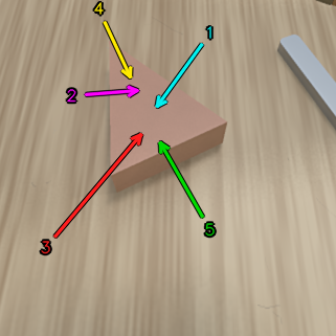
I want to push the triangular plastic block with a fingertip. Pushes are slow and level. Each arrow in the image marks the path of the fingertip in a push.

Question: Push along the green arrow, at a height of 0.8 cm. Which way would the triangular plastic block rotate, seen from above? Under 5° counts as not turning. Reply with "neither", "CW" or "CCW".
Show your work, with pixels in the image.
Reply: The push goes from [202, 216] to [160, 142].
In the image, it goes mostly up.
The center of mass is at [149, 119].
The push's line passes through the center of mass.
Pushing up, through the center of mass, slides it with almost no turn.
Answer: neither
